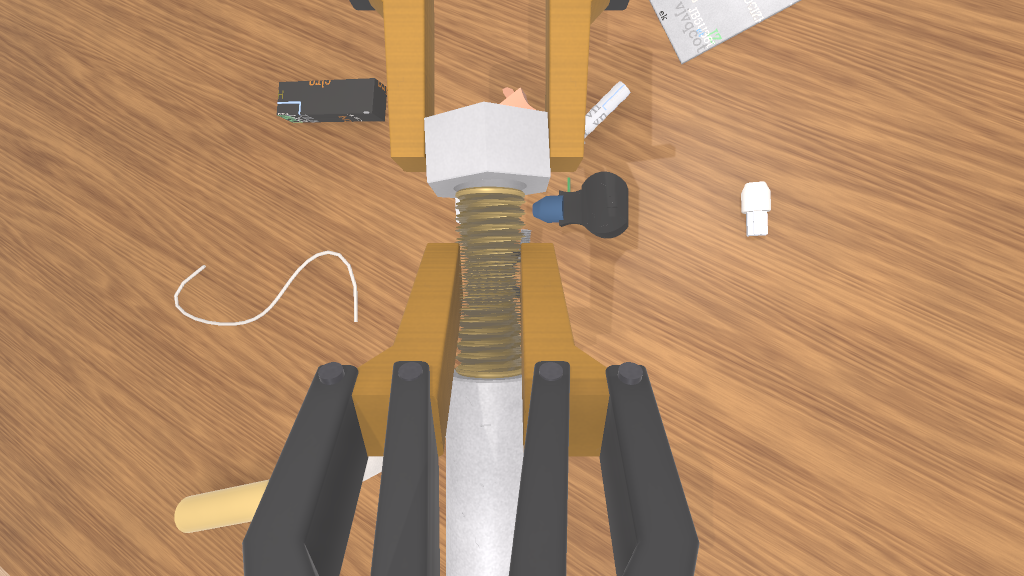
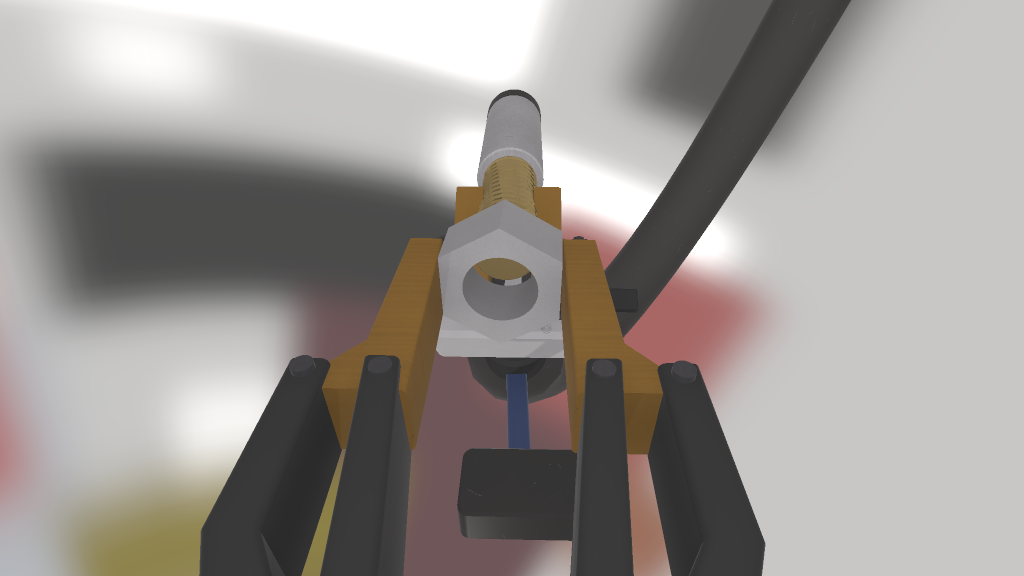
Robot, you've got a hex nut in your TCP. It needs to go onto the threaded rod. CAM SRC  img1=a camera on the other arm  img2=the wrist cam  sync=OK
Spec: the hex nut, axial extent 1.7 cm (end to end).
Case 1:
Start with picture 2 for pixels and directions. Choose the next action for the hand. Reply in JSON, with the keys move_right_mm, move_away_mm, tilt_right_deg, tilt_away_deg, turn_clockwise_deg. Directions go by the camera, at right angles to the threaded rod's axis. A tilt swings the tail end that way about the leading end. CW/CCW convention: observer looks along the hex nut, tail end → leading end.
{"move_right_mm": 0.0, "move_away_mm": 0.0, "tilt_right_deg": 3, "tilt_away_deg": 2, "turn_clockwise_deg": 0}
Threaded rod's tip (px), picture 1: [490, 192]
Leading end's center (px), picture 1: [490, 187]
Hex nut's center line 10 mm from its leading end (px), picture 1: [488, 151]
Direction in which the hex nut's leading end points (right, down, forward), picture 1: [0.05, 1.00, -0.03]
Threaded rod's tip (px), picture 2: [505, 254]
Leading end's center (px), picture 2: [505, 257]
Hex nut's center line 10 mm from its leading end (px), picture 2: [502, 275]
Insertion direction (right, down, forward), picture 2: [0.02, -0.60, 0.80]
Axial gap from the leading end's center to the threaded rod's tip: 1 mm
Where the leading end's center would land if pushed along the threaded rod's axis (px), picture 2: [505, 254]
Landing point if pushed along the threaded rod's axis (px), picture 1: [490, 192]
